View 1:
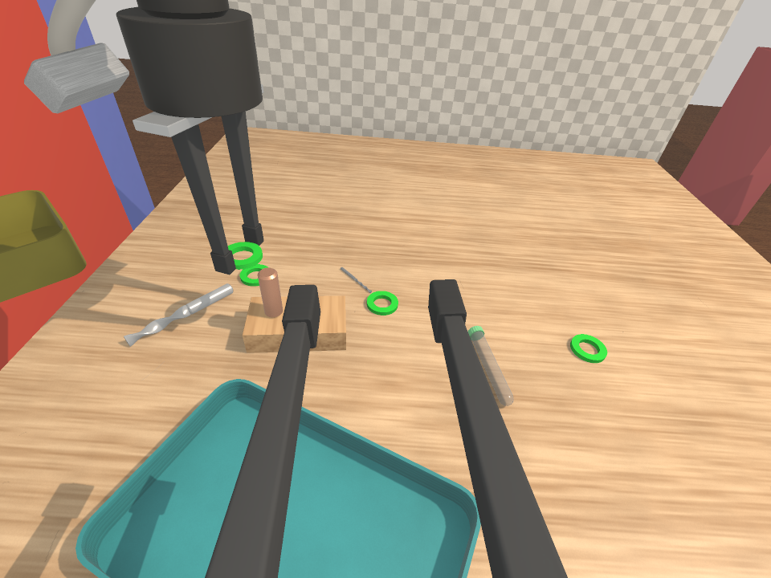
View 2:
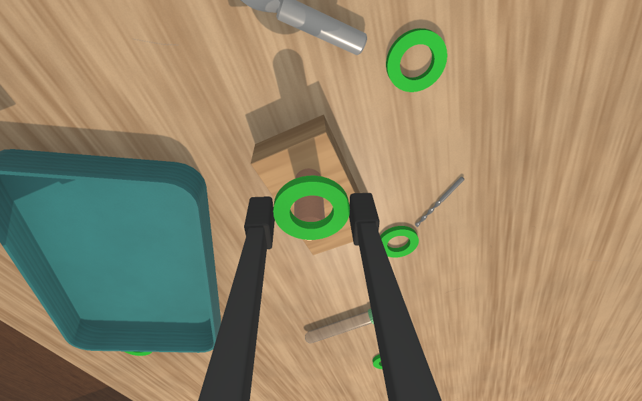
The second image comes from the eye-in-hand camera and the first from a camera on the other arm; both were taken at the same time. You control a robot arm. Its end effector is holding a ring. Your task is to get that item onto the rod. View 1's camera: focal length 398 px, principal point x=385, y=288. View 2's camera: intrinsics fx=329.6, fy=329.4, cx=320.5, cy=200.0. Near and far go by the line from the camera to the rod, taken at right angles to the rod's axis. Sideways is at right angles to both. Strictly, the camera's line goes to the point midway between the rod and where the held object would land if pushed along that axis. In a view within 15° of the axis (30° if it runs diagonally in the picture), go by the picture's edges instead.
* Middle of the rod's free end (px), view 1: x=267, y=272
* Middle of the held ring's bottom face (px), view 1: x=242, y=257
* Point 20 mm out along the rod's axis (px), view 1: x=263, y=252
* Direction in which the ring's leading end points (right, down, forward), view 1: [-0.07, 0.75, 0.65]
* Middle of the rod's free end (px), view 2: x=309, y=231
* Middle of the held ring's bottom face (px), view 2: x=311, y=206
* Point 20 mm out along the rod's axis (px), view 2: x=310, y=262
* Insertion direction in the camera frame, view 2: [-0.04, -0.62, 0.78]
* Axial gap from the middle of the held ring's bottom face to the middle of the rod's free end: 7.6 mm
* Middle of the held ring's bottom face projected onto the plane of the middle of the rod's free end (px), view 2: x=311, y=195
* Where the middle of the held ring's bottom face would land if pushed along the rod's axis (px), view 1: x=244, y=264
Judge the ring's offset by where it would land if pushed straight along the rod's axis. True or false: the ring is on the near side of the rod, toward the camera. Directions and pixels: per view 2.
True
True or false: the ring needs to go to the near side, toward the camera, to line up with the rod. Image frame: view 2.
False
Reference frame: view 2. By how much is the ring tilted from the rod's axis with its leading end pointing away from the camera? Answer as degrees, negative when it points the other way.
0
